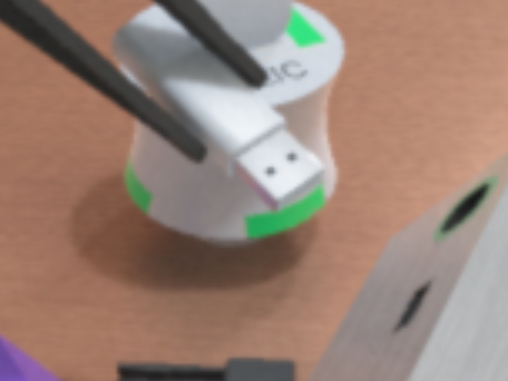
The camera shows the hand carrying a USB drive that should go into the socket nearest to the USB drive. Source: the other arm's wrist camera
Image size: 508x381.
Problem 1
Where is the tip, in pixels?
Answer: (300, 191)
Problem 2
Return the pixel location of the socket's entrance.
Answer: (413, 306)
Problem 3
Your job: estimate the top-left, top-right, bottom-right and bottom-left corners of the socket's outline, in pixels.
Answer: (415, 291), (432, 280), (411, 321), (393, 332)
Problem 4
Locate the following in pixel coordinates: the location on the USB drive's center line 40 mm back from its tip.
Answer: (165, 56)
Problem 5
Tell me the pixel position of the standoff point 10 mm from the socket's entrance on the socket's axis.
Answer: (375, 270)
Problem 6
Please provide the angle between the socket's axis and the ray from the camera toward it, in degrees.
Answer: 76 degrees
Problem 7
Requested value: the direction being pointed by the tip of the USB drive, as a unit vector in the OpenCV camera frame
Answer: [0.66, 0.68, -0.32]
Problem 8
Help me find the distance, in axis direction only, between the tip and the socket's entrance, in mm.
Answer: 31 mm
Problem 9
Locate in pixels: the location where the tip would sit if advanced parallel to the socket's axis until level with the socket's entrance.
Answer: (416, 300)
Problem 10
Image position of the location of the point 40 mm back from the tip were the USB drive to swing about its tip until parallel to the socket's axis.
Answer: (140, 41)
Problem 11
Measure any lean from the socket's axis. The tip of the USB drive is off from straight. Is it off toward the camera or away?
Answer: toward
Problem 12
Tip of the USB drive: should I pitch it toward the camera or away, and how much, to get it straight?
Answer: Away, 28°
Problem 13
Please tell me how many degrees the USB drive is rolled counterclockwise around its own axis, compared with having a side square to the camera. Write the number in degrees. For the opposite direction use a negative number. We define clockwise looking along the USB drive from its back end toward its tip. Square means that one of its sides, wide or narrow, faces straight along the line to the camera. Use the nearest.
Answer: 28
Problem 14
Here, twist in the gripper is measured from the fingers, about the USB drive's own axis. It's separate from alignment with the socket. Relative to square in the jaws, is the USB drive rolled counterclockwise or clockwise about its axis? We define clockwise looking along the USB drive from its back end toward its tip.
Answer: counterclockwise
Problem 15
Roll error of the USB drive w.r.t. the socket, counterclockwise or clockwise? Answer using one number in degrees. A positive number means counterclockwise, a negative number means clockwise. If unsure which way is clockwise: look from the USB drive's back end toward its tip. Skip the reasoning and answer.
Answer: -20
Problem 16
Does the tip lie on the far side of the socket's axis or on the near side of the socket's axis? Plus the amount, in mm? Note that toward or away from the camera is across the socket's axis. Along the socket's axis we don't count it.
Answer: Can't tell exactly from this view: somewhere between 4 mm to the near side and 7 mm to the far side. I'd look again from closer, or from another side.
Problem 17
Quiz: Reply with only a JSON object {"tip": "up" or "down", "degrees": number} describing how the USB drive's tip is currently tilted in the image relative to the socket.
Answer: {"tip": "down", "degrees": 2}
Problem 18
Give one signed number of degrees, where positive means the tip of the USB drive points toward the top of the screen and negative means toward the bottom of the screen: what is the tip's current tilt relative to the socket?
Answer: -2
